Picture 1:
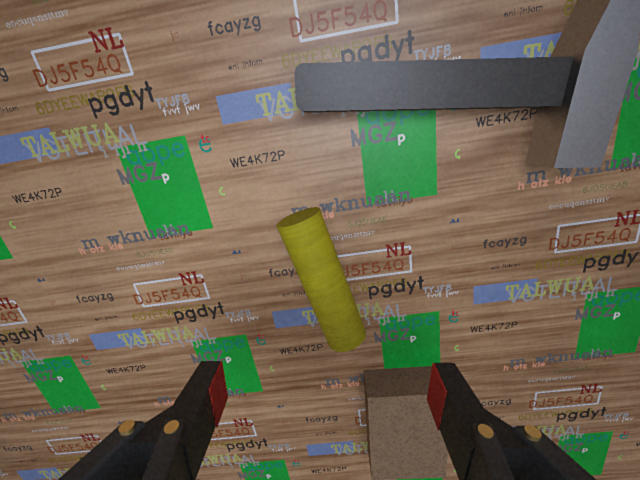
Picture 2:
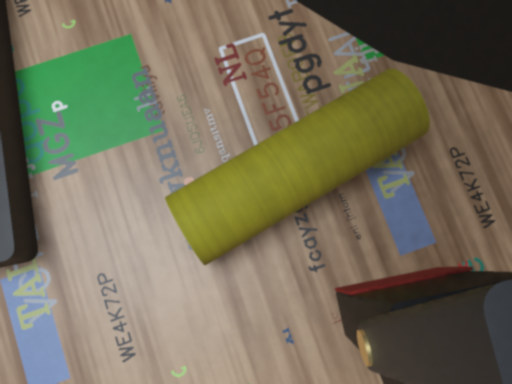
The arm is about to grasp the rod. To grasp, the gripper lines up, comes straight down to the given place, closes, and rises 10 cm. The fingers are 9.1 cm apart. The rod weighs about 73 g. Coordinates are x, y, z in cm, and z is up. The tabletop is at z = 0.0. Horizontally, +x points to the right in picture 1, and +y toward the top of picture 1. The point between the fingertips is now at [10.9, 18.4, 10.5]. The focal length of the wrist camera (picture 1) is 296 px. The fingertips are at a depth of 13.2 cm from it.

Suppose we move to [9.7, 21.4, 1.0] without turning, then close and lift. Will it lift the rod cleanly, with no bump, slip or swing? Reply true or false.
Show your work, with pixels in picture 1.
Open fingertips: [246, 240] and [374, 240]
Their height above the table: 1.0 cm
Way in: clear.
The fingers overlap it by 2.2 cm from their tips.
Width at the pads: 4.0 cm
Once gripped, the pads press on it head-on.
Weight: about 73 g
Center of mass: [324, 281], 3.2 cm horizontally from the middle of where it's gripped
The pads can hold that.
Answer: true

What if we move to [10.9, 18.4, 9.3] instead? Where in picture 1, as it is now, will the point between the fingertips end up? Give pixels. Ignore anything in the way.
[326, 361]

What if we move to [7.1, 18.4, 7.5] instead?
[257, 335]

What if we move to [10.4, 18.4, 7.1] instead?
[317, 331]

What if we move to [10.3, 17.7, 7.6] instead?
[315, 346]

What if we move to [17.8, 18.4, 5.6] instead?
[442, 316]

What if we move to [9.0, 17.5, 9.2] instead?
[289, 373]

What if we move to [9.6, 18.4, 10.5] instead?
[298, 380]
